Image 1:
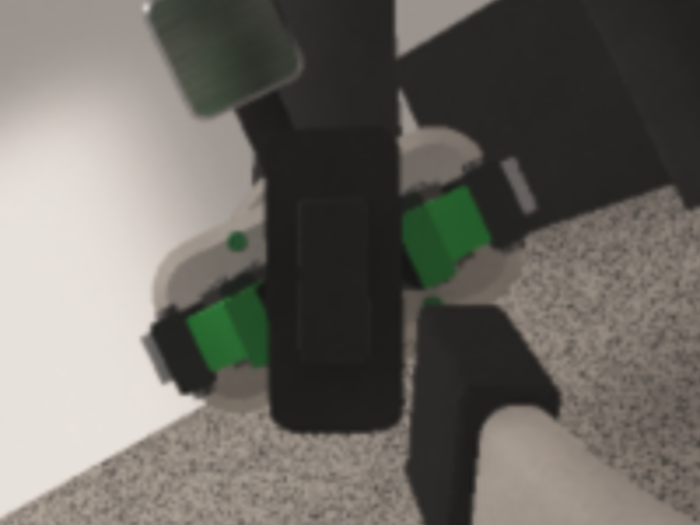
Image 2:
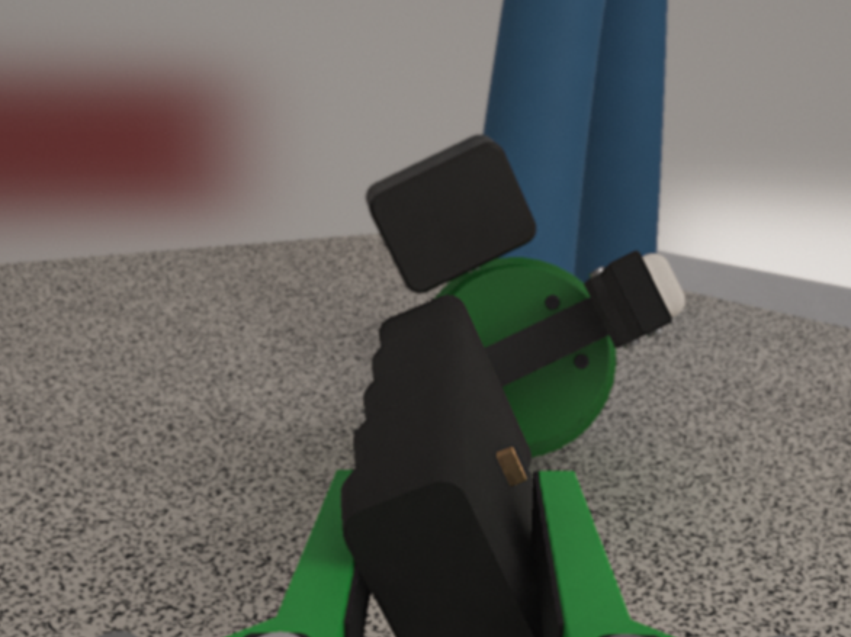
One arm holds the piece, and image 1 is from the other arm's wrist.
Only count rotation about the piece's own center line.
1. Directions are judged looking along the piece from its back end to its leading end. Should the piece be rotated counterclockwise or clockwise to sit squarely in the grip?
clockwise

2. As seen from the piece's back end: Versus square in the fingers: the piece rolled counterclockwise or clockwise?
counterclockwise

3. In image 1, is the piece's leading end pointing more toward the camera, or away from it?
toward
